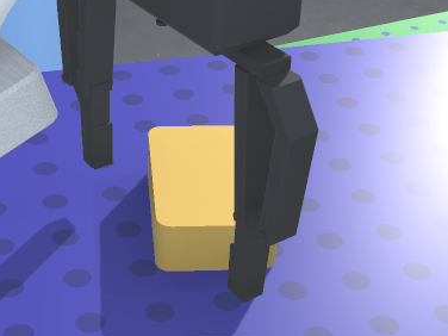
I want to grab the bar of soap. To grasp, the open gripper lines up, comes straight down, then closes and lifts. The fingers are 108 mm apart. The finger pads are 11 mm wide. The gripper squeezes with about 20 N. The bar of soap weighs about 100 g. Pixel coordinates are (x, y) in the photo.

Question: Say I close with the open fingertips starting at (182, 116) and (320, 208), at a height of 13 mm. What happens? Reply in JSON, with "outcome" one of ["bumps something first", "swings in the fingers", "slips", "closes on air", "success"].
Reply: {"outcome": "slips"}
